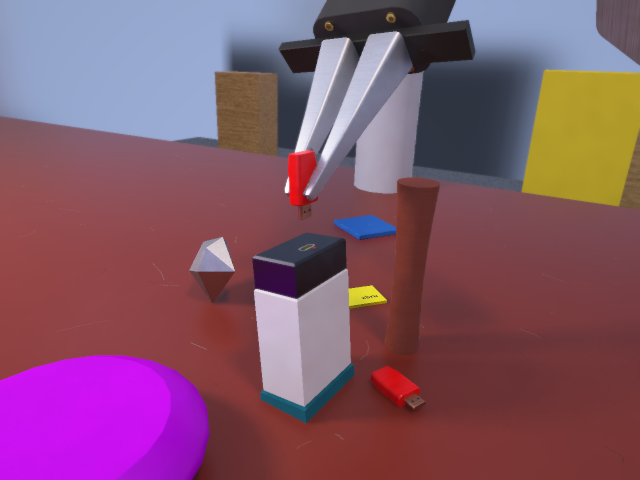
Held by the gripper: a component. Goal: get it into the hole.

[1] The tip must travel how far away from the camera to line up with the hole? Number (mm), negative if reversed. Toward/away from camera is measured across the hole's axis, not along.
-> +0.1
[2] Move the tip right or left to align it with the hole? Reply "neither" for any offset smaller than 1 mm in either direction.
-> neither
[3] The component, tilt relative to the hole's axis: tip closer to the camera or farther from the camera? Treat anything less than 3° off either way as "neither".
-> neither
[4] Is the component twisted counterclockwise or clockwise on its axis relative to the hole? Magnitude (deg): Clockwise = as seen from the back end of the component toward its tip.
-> 0°
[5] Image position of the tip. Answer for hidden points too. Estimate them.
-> (305, 217)
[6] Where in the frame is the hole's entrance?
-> (306, 247)
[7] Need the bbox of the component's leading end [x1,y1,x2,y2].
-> [298, 215, 311, 220]
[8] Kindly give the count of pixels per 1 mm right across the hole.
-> 2.2
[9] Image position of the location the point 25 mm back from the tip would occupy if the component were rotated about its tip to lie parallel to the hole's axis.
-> (301, 161)
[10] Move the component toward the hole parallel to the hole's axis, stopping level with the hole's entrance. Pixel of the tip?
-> (306, 247)
